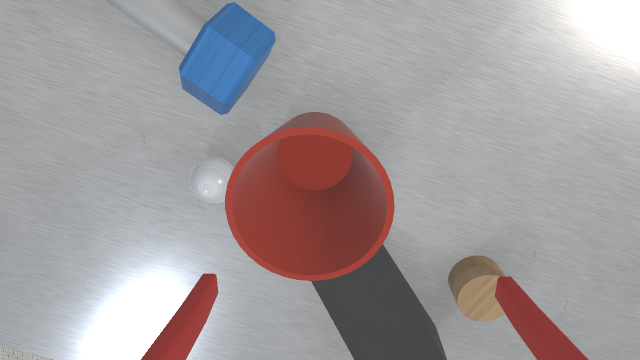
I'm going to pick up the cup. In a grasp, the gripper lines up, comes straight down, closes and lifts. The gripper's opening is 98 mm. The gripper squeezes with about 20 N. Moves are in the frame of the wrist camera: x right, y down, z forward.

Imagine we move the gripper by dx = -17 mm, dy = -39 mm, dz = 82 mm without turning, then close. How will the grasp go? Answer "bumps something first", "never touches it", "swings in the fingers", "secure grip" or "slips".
secure grip
